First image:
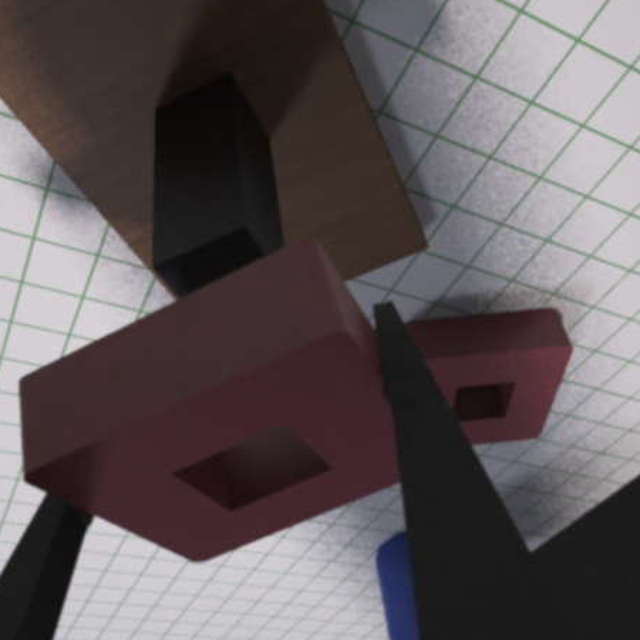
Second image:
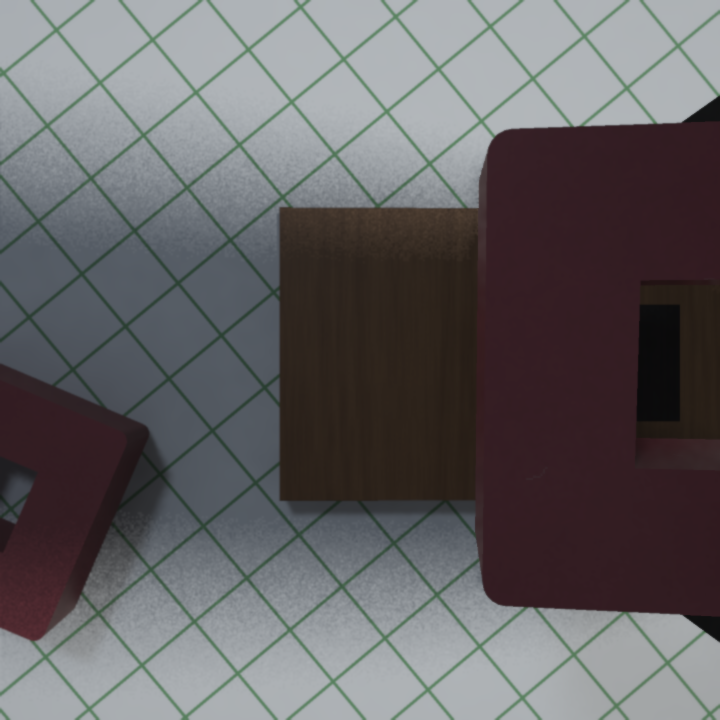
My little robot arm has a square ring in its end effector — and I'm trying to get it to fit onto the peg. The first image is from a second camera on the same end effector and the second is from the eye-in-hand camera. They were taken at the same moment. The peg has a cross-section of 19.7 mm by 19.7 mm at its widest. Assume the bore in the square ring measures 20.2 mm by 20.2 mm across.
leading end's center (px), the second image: [679, 362]
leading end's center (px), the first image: [235, 385]
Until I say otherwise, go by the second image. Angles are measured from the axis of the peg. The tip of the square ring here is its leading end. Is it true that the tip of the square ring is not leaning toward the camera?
Yes
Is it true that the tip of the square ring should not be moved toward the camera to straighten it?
No
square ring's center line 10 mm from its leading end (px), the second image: [709, 369]
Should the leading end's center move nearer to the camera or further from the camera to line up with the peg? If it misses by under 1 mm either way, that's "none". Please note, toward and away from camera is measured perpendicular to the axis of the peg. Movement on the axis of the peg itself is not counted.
further
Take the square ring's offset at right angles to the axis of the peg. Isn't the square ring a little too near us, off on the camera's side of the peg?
Yes
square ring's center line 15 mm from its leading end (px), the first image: [252, 458]
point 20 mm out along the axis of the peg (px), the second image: [680, 363]
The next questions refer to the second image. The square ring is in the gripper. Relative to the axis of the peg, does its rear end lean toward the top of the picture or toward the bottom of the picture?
down
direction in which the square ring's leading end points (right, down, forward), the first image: [-0.24, -0.82, 0.52]
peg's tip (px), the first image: [223, 281]
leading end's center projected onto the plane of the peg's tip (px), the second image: [607, 362]
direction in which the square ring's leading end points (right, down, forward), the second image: [0.12, -0.08, 0.99]
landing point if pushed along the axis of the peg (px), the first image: [229, 288]
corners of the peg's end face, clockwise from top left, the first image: [151, 266], [245, 226], [291, 294], [205, 329]
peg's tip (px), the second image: [621, 363]
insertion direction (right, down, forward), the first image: [-0.11, -0.79, 0.61]
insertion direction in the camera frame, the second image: [-0.02, 0.00, 1.00]
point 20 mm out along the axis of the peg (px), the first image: [228, 359]
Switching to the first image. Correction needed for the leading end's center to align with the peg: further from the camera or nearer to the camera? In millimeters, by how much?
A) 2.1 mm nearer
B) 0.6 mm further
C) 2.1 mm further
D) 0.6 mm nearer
A
